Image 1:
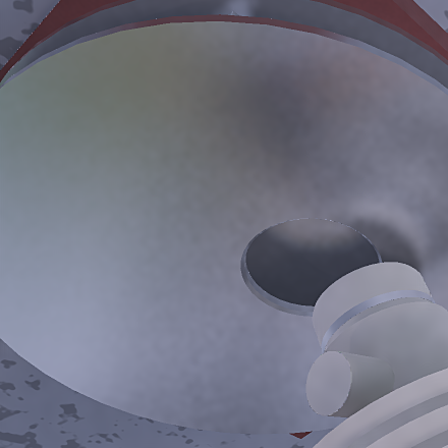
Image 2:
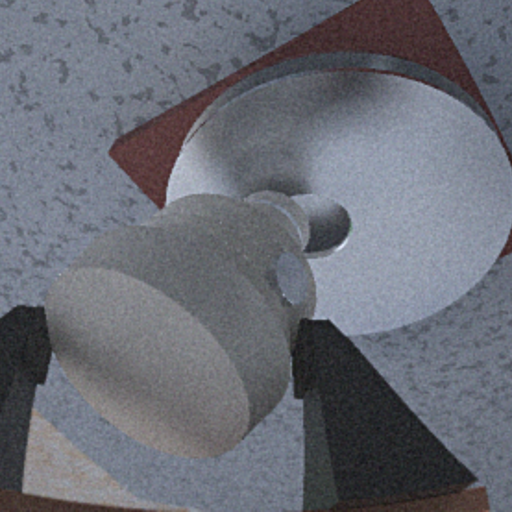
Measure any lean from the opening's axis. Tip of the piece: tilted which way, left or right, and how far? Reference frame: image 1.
20° to the left

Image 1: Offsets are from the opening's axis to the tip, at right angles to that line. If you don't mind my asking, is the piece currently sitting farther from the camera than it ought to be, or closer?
farther

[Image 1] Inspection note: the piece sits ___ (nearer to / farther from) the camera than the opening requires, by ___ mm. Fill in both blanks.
Farther from, 3 mm

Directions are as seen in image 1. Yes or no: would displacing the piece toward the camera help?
Yes

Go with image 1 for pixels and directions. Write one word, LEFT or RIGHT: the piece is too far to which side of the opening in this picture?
RIGHT

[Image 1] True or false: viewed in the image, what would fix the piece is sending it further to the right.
False

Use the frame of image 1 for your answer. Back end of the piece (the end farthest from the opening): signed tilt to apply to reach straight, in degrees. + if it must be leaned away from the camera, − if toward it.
-7°

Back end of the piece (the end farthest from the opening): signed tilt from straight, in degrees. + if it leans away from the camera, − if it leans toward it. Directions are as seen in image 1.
7°
